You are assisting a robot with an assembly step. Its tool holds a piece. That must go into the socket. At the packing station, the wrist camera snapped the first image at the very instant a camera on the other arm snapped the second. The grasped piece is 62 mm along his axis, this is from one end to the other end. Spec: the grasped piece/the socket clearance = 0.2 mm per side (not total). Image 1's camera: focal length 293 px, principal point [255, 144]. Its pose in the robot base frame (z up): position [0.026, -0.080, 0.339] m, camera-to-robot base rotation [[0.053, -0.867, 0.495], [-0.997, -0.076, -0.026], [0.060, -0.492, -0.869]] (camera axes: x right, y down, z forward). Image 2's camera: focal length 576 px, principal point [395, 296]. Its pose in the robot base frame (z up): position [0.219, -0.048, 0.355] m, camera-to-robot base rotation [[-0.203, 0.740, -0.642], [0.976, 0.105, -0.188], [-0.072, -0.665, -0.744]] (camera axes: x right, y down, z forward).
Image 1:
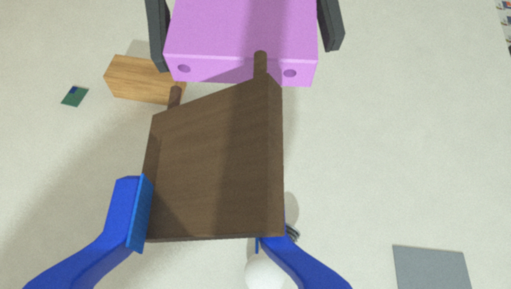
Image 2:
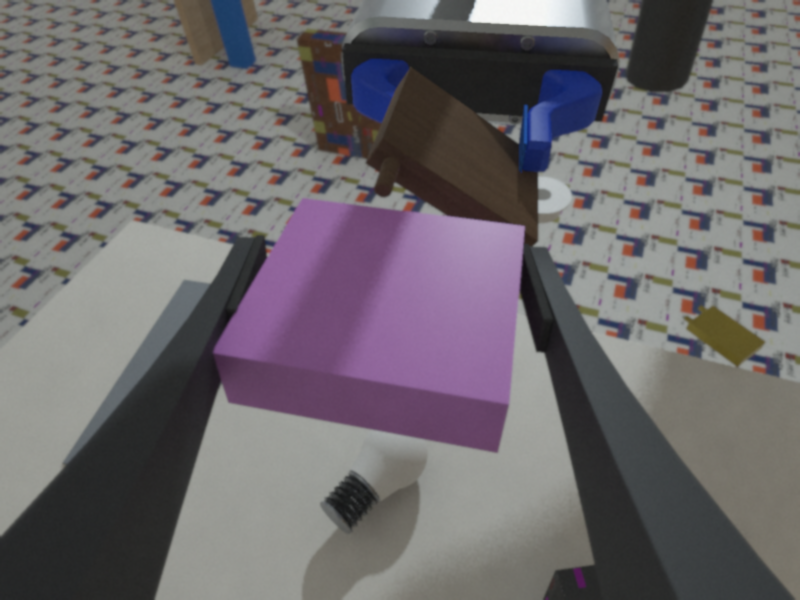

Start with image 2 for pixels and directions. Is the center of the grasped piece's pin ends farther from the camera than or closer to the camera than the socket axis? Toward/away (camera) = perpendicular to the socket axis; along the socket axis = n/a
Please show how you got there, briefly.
Image 2: leading end at [448, 232], socket at [416, 232]
Image 1: leading end at [214, 72], socket at [236, 70]
Let g be the gap along the axis, d the offset away from image 2's camera, and s the offset to the right in image 2
s ≈ 8.3 mm
In image 2 it looks 2.5 mm out along the axis: 0.62 g - 0.78 d + 0.03 s = 2.5
In image 1 it looks 1.5 mm out along the axis: 0.79 g + 0.59 d + 0.18 s = 1.5
Solving: g = 1.4 mm, d = -1.8 mm
So: closer
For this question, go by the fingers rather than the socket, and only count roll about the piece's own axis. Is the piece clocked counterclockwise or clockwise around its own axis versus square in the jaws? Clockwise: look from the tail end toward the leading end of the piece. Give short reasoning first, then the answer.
Across its leading end, its midline runs from [374, 186] to [516, 275]
Square in the fingers, that would run from [363, 223] to [537, 242]
So it's rolled about 32° counterclockwise
So: counterclockwise
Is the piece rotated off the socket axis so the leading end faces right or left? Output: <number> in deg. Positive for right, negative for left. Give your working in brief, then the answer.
Leading end at [448, 232]
50 mm back along its center line: [465, 141]
If it were straight, that would be at [470, 141]
The difference has a component of 5.4 px left
At about 3.07 px/mm, that's 5.4 / 3.07 = 1.8 mm
Its tail end leans asin(1.8 / 50) = 2° that way, so its leading end points right
So: 2
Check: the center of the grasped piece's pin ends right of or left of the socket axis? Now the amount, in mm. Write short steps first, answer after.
Leading end at [448, 232], socket at [416, 232]
Gap along the axis ≈ 1.4 mm
Pushed straight in, it lands at [447, 235]
Its miss has a component of 31.3 px right
Scale that way ≈ 3.8 px/mm
Offset = 31.3 / 3.8 = 8.2 mm
So: 8.2 mm right
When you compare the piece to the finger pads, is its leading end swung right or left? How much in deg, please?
1° left
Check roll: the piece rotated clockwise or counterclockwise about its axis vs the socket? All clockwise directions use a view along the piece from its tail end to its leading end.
counterclockwise
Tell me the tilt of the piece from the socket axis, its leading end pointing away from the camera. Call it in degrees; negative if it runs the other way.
0
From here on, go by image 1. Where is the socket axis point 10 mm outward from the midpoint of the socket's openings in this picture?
[234, 92]
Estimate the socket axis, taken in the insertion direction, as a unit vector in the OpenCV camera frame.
[0.06, -0.91, 0.41]
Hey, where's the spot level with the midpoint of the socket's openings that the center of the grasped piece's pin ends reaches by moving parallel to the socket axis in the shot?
[215, 69]
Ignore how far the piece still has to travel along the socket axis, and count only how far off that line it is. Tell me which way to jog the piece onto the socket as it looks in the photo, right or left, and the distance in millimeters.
Right, 8.4 millimeters
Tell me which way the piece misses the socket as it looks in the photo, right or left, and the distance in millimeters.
Left, 8.4 millimeters
